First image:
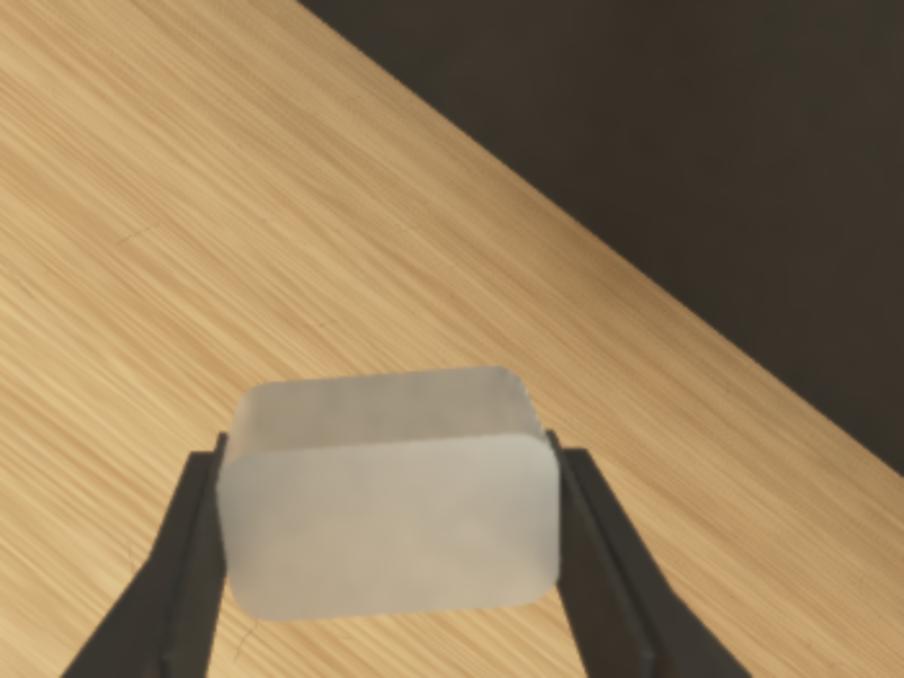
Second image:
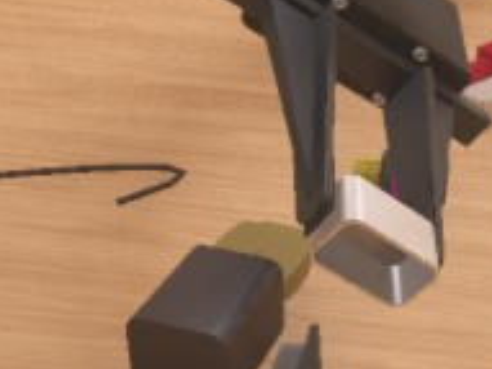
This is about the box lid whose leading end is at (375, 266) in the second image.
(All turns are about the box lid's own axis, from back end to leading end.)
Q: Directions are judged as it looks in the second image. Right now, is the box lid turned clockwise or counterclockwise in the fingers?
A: Clockwise
